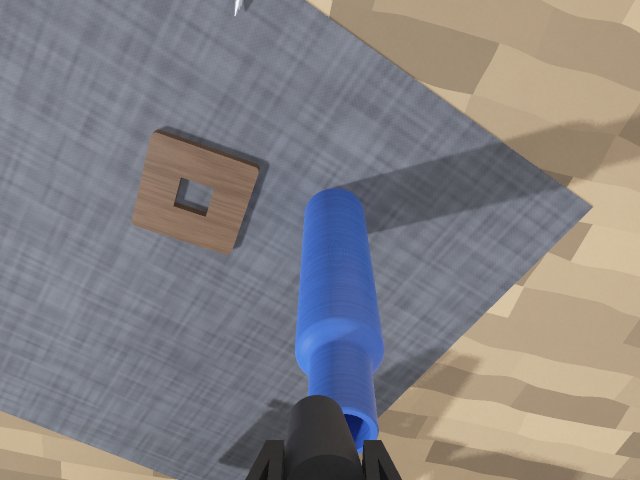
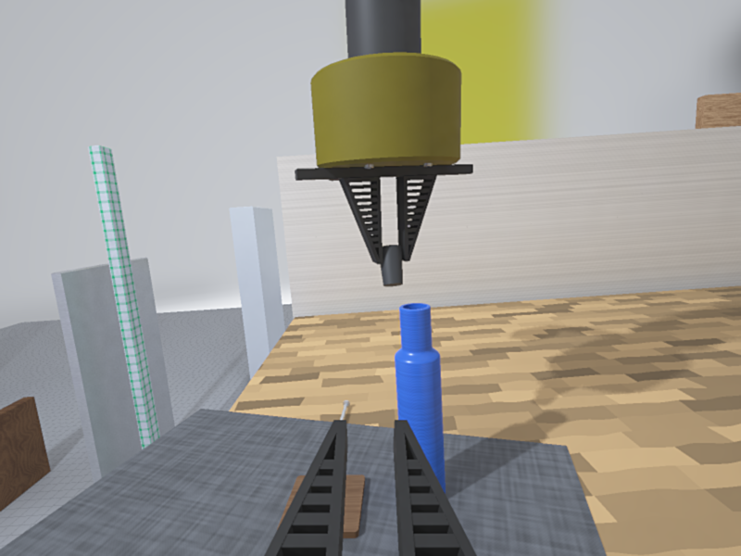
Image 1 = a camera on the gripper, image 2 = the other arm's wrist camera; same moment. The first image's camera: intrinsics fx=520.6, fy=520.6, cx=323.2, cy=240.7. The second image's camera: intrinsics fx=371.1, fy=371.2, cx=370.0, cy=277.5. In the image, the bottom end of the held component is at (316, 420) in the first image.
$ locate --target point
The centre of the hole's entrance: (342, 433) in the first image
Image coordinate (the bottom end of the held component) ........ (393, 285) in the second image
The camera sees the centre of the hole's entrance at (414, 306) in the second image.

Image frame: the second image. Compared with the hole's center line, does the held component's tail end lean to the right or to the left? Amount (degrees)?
2.4° left

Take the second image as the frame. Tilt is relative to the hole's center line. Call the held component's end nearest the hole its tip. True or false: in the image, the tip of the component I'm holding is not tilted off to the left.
True

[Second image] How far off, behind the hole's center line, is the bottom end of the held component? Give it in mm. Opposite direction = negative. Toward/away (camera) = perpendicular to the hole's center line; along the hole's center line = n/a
13

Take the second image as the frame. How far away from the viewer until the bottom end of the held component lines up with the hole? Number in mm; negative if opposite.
-13

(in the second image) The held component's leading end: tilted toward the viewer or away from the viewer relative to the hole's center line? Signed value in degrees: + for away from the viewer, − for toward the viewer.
-19.3

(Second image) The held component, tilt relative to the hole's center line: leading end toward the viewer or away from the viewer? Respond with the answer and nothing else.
Toward
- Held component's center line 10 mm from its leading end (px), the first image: (319, 447)
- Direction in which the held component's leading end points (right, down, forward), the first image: [-0.08, -0.19, 0.98]
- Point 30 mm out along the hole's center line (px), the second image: (412, 254)
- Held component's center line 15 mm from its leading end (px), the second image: (391, 261)
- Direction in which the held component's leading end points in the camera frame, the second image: [0.08, 0.98, -0.18]
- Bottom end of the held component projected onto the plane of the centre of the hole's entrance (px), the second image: (394, 302)
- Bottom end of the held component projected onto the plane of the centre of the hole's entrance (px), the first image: (316, 384)
